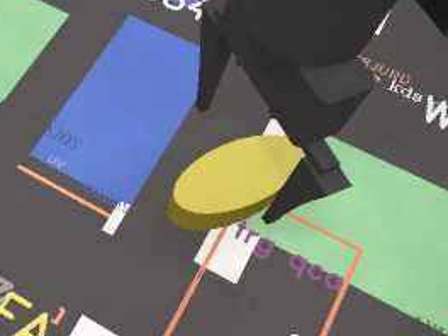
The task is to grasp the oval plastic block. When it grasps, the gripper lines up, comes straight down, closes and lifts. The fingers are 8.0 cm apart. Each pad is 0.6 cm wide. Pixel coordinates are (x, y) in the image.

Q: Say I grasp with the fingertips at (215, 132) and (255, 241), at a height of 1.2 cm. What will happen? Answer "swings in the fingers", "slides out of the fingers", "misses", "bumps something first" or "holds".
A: holds
